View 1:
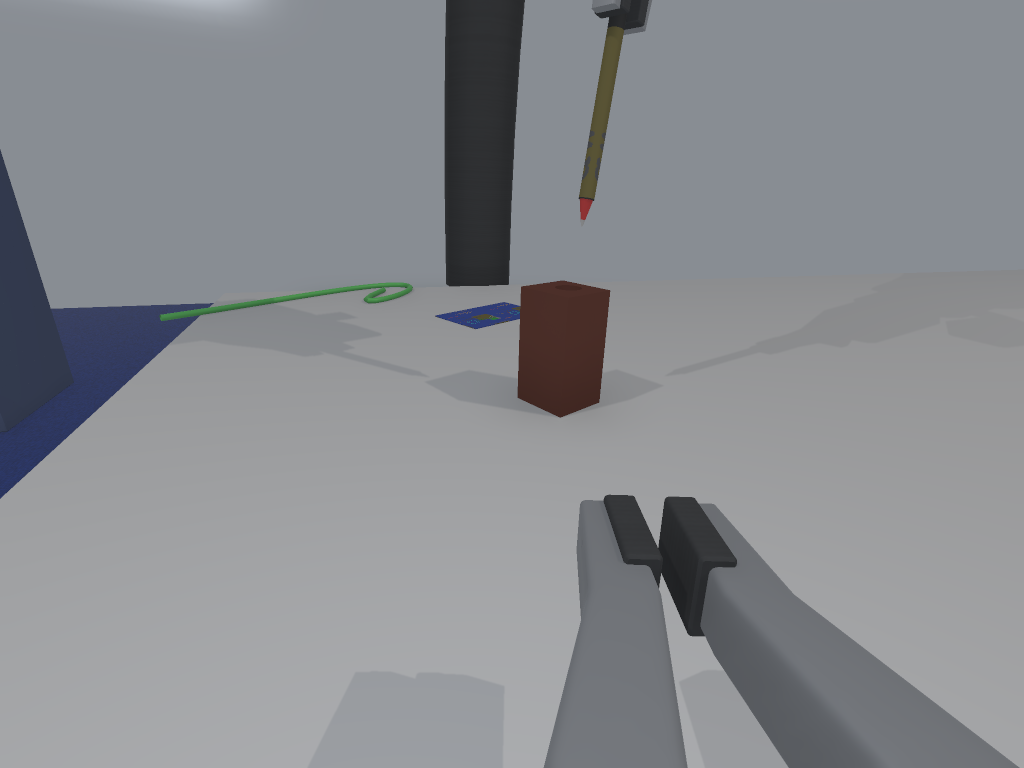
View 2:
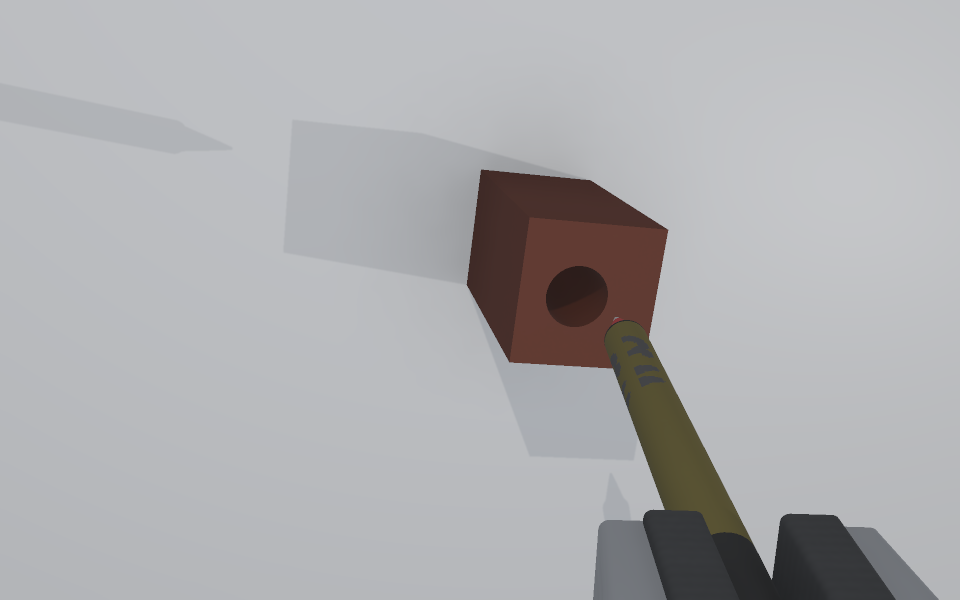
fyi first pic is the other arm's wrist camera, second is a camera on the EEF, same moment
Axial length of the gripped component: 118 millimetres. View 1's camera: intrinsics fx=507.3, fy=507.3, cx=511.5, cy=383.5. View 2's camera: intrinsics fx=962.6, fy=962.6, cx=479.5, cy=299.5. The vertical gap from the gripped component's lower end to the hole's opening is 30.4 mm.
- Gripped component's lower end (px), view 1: (581, 226)
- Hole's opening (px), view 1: (568, 287)
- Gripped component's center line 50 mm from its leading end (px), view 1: (601, 114)
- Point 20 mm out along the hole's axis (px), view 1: (571, 247)
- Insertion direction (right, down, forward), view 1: [-0.03, 0.93, 0.37]
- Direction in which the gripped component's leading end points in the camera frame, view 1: [-0.14, 0.96, 0.25]
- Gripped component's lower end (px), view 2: (616, 318)
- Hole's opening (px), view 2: (577, 296)
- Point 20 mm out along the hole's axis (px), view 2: (603, 325)
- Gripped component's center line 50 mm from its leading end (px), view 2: (664, 428)
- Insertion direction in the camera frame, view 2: [-0.17, -0.29, 0.94]
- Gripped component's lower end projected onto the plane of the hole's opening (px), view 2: (574, 275)
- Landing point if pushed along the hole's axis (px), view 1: (577, 289)

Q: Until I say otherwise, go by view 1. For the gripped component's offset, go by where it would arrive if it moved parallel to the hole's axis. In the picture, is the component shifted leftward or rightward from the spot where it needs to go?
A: It's shifted rightward.

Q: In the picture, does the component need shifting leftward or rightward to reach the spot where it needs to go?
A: It needs shifting leftward.

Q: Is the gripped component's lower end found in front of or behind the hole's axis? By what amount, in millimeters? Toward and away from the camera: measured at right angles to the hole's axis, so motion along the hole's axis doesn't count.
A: In front, 2.2 mm

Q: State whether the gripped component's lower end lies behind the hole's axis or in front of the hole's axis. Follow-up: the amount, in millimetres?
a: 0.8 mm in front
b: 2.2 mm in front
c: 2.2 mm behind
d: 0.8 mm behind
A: b

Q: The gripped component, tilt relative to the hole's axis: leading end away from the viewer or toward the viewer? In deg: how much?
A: Toward, 8 degrees

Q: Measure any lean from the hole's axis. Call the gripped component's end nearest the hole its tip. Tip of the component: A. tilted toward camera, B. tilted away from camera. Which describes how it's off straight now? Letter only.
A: A

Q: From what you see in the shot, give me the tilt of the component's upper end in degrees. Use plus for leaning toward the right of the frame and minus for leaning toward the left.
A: 6°

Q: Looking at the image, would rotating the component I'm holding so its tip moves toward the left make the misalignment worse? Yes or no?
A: Yes
